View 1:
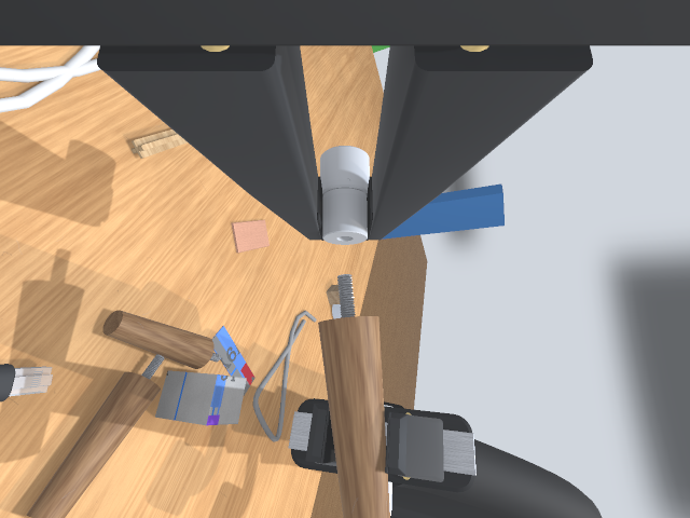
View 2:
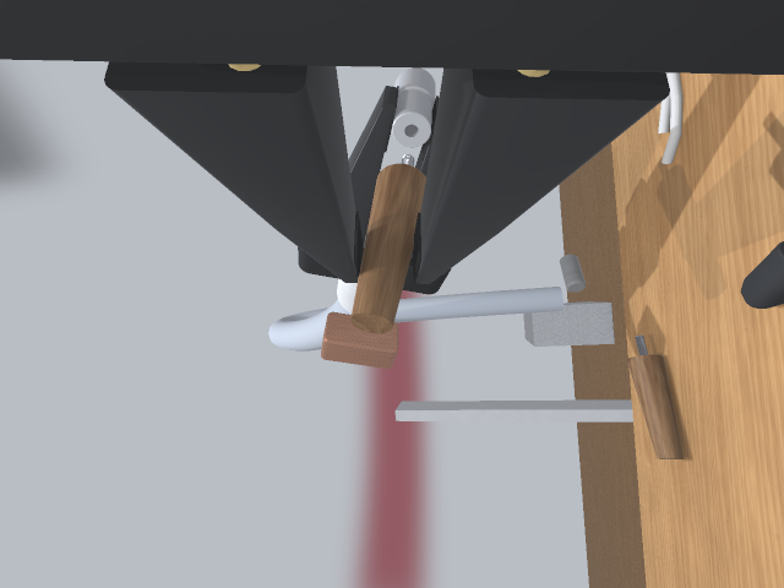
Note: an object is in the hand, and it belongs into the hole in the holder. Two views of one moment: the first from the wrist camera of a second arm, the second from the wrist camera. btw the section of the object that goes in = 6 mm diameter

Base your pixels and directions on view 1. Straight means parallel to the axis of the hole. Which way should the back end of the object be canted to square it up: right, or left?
It should be canted left.

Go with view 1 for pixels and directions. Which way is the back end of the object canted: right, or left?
It's canted right.

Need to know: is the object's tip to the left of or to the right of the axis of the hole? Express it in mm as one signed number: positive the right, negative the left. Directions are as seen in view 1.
-0.3

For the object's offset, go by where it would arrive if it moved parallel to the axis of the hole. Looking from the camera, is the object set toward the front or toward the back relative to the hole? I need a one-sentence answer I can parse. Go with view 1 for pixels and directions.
It is set toward the front.

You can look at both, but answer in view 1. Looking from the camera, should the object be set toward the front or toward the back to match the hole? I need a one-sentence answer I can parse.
It should be set toward the back.

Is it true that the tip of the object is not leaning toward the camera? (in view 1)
Yes
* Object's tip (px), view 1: [344, 275]
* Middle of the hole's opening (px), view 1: [345, 238]
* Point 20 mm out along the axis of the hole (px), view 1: [345, 286]
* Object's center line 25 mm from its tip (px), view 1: [350, 340]
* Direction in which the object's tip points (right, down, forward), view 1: [-0.09, -0.96, 0.27]
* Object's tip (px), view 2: [408, 159]
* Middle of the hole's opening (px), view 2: [411, 131]
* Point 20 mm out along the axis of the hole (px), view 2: [409, 158]
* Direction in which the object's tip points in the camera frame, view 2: [0.17, -0.84, 0.52]
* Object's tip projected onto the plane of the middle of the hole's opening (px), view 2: [410, 137]
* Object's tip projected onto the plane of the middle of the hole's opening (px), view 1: [344, 236]
